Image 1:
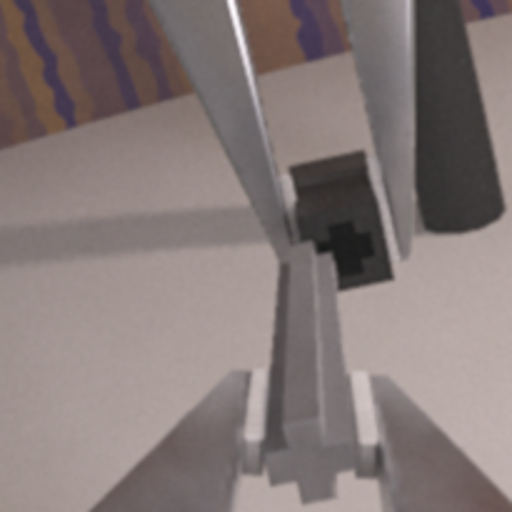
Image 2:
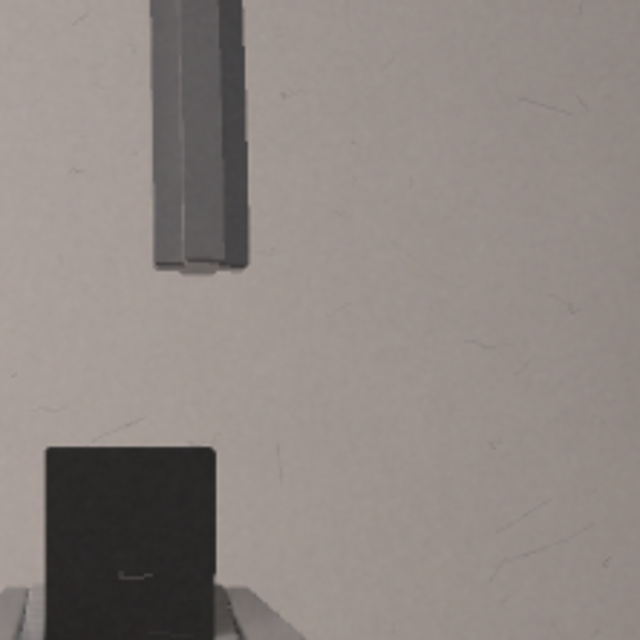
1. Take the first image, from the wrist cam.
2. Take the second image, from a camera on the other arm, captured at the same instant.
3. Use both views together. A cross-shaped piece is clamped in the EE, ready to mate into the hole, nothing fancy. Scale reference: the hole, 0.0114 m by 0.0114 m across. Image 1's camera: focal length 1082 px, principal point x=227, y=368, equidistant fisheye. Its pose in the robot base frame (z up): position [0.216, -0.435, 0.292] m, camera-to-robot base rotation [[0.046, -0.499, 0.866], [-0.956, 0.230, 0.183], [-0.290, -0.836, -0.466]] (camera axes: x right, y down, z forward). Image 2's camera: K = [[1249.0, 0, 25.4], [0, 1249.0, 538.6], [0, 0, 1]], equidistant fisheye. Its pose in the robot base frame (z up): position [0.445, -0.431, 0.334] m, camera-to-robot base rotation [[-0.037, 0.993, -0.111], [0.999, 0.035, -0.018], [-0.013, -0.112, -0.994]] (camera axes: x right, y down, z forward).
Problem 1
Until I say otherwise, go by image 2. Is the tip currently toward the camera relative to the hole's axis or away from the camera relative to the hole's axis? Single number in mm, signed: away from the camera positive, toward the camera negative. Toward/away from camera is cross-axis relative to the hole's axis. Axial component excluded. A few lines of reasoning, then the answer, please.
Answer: Image 2: tip at x=200, y=269, hole at x=128, y=446
Image 1: tip at x=307, y=268, hole at x=345, y=249
Let g be the gap along the axis, d the offset away from image 2's camera, and s the offset to the right in image 2
s ≈ 7.9 mm
In image 2 it looks 18.9 mm out along the axis: 1.0 g = 18.9
In image 1 it looks 2.0 mm out along the axis: 0.22 g + 0.97 d - 0.03 s = 2.0
Solving: g = 18.9 mm, d = -2.0 mm
=> -2.0
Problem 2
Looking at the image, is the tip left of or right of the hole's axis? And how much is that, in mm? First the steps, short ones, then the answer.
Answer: Tip at x=200, y=269, hole at x=128, y=446
Gap along the axis ≈ 18.9 mm
Pushed straight in, it lands at x=202, y=446
Its miss has a component of 73.8 px right
Scale that way ≈ 9.36 px/mm
Offset = 73.8 / 9.36 = 7.9 mm
=> Right, 7.9 mm
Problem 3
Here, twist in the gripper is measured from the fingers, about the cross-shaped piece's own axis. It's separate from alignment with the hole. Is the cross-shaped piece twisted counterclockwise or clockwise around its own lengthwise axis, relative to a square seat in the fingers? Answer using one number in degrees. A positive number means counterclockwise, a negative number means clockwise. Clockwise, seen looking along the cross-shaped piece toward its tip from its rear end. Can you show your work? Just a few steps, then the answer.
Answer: Across its tip, its midline runs from x=153, y=268 to x=247, y=269
Square in the fingers, that would run from x=154, y=270 to x=247, y=268
So it's rolled about 14° counterclockwise
=> 14
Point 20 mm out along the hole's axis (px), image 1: x=350, y=272
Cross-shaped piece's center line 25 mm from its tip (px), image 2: x=196, y=45
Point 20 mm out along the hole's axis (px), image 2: x=126, y=262
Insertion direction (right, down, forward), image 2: [0.01, 1.00, 0.08]
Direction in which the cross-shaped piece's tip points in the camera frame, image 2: [0.00, 1.00, 0.08]
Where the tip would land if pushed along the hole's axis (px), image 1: x=306, y=246
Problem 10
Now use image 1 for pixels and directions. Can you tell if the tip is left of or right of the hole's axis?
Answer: Left
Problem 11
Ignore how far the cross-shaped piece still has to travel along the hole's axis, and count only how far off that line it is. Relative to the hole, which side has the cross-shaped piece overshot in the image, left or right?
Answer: Left
